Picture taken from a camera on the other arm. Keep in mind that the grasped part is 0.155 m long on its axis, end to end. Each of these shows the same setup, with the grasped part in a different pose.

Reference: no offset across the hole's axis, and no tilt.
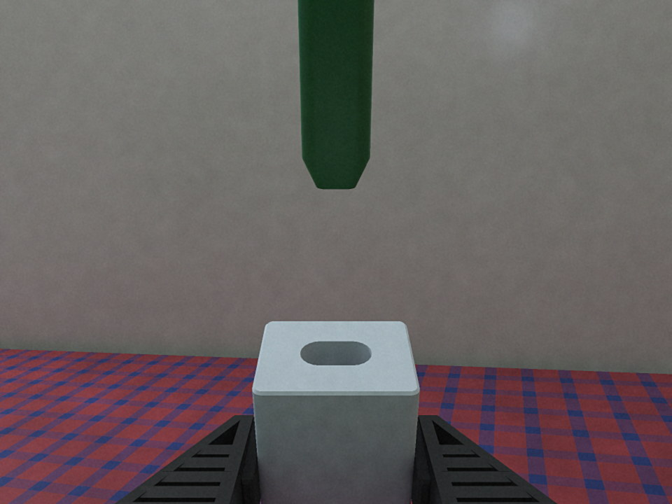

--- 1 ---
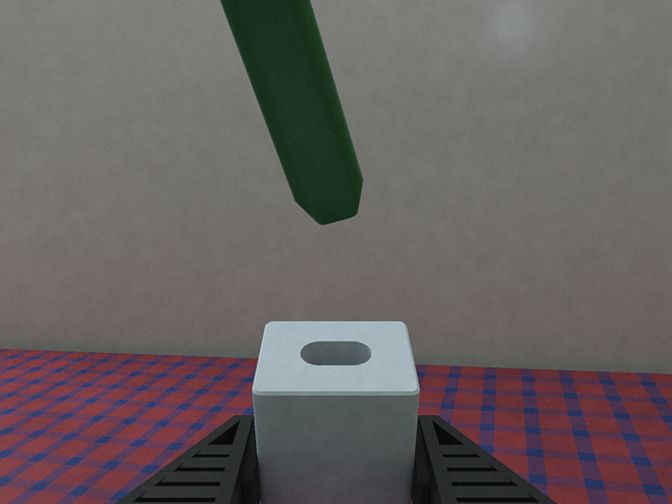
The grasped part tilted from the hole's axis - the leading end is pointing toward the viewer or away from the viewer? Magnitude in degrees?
away, 6°

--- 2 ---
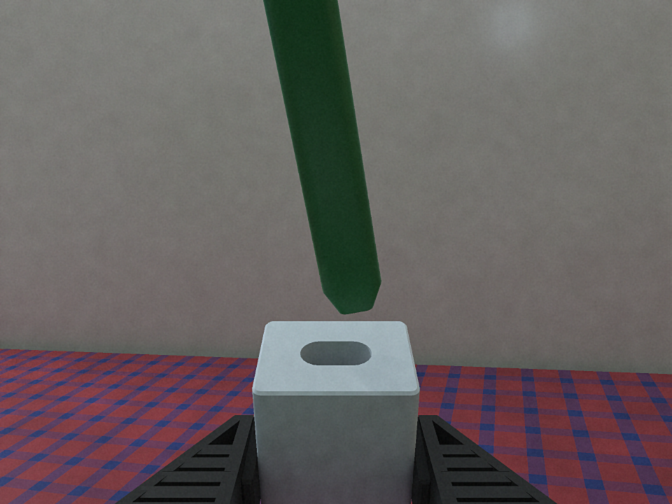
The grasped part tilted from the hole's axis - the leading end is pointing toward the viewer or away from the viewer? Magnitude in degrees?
toward, 1°

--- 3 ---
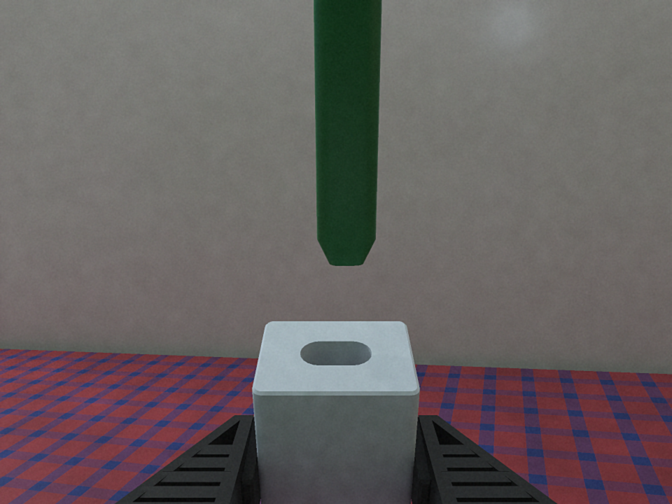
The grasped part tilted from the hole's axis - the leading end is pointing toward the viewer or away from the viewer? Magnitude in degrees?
toward, 4°

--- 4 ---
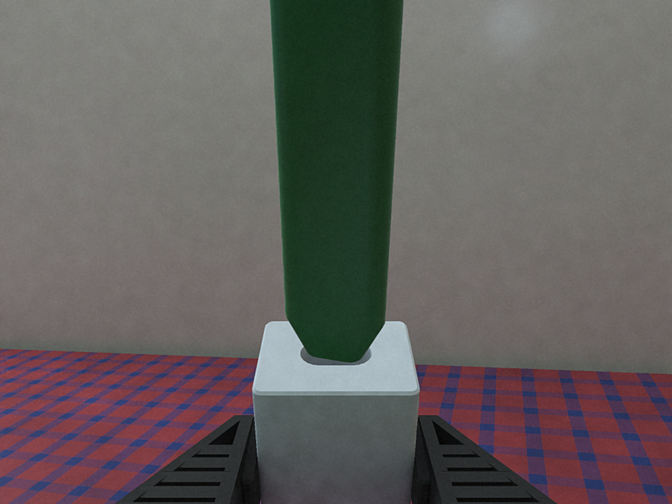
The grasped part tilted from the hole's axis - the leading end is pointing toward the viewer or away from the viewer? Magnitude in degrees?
away, 5°

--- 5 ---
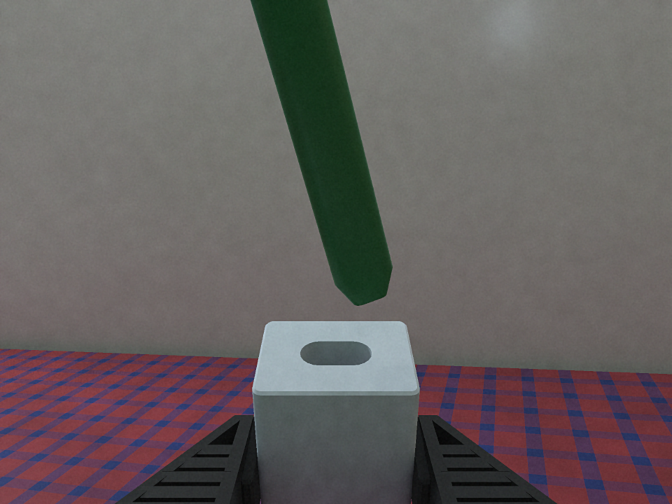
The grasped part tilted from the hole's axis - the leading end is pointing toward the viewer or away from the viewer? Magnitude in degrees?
0°

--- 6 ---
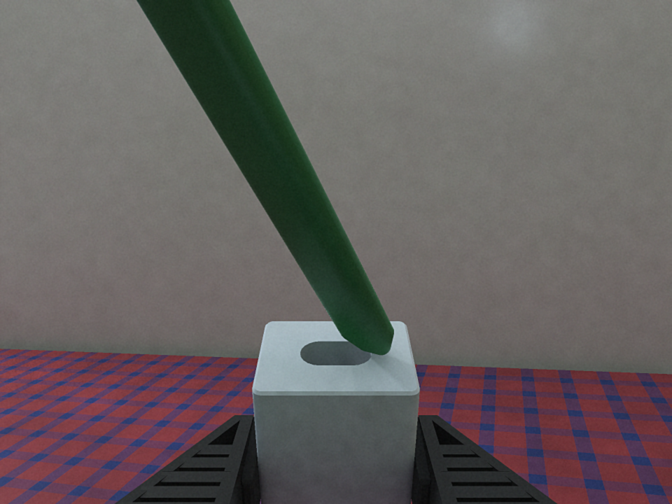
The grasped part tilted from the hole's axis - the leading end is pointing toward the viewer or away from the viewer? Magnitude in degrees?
away, 20°

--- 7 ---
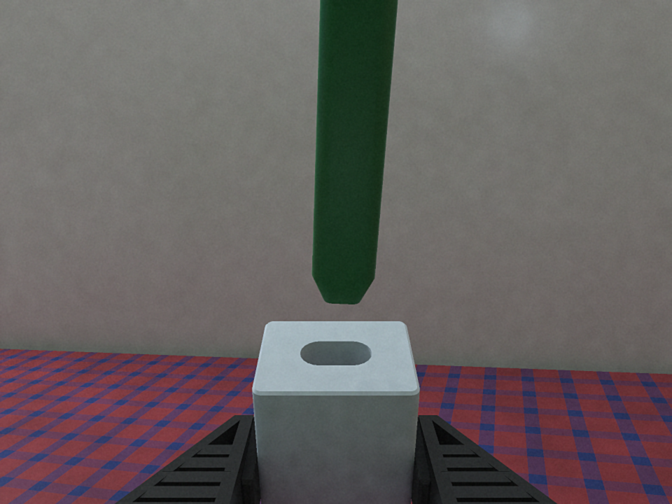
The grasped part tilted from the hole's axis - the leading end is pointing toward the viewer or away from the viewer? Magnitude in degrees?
0°
